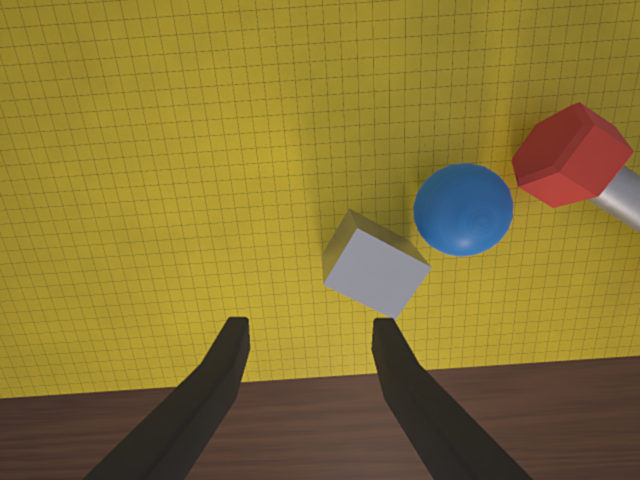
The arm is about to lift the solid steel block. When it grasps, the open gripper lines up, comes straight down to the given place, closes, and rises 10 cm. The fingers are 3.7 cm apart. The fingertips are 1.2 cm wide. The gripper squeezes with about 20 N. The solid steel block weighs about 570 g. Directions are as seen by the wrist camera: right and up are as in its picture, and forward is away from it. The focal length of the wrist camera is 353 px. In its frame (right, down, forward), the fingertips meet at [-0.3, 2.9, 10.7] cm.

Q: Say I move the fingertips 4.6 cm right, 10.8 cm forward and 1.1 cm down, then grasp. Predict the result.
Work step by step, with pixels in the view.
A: Open fingertips: [360, 305] and [421, 305]
Their height above the table: 2.7 cm
Way in: clear.
The fingers overlap it by 1.7 cm from their tips.
They meet a corner or a slope.
That's too steep for friction to hold.
Answer: It slips out as the fingers close.

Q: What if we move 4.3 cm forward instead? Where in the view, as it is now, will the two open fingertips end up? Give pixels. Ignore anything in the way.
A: [270, 307] and [357, 307]

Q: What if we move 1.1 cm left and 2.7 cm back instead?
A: [175, 367] and [340, 367]

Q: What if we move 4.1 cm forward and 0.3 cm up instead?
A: [269, 300] and [357, 300]

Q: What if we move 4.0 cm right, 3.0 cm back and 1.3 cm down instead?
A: [408, 429] and [575, 429]
